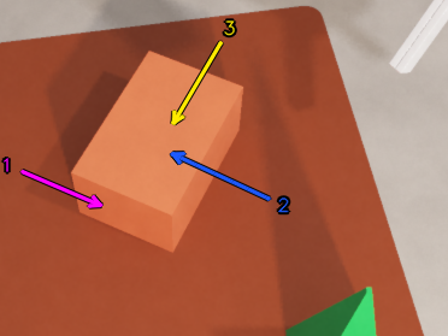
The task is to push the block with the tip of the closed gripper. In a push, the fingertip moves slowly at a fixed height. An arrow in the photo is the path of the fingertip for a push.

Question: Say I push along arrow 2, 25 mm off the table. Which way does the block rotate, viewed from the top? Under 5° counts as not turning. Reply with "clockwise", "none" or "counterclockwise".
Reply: none
